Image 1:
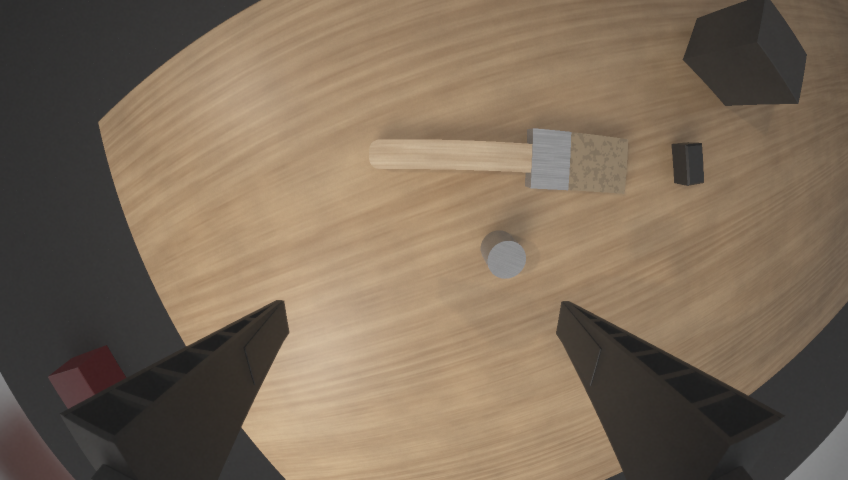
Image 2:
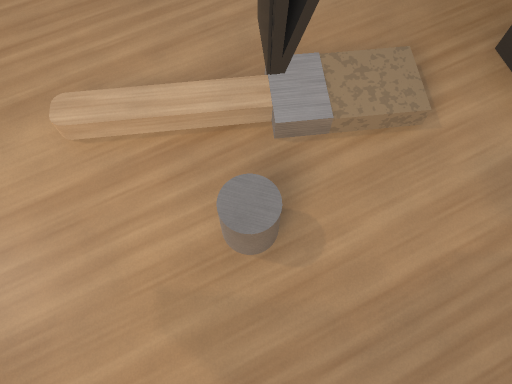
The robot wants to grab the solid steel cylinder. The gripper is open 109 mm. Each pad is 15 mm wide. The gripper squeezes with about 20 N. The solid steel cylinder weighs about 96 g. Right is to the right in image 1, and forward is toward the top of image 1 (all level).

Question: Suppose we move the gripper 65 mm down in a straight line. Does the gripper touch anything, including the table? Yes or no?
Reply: No
